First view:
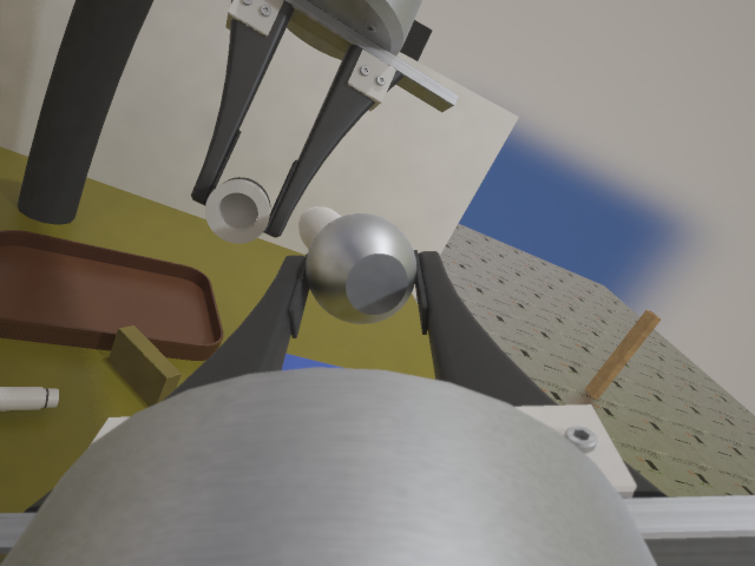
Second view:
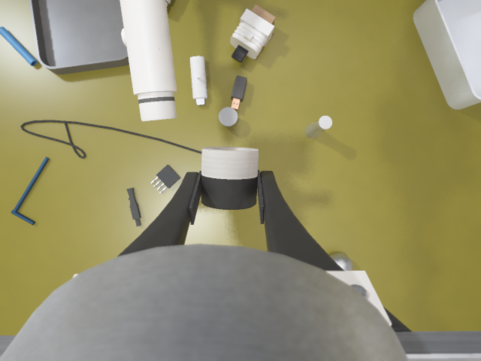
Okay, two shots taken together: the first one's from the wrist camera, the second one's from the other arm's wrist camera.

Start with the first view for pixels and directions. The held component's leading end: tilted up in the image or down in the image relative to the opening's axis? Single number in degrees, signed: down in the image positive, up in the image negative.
-2
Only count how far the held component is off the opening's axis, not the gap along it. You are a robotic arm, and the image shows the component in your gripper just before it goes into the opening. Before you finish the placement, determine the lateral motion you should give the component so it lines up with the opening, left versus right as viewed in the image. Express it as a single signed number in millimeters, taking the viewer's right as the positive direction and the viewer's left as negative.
-29.7 mm
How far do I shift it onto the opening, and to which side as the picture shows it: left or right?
29.7 mm to the left
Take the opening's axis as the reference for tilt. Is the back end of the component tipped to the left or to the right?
right
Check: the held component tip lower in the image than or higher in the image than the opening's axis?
lower
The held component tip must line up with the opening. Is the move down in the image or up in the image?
up
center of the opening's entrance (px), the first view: [237, 212]
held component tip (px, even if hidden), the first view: [316, 224]
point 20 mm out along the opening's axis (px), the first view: [233, 220]
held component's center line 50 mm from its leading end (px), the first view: [347, 255]
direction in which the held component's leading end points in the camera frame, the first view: [-0.29, -0.29, 0.91]
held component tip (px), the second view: [159, 119]
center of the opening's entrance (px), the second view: [230, 148]
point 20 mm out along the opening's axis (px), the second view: [231, 101]
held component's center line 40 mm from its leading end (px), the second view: [144, 10]
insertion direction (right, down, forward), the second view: [-0.03, 0.98, 0.17]
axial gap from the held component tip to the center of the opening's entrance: 11.3 mm
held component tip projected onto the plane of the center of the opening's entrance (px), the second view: [159, 148]
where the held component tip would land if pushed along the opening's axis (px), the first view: [314, 219]
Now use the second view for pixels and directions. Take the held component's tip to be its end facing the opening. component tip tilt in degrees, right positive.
7
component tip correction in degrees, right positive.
-7
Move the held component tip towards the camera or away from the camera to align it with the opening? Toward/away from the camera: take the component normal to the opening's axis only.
away
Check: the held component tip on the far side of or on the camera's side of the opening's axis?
camera's side
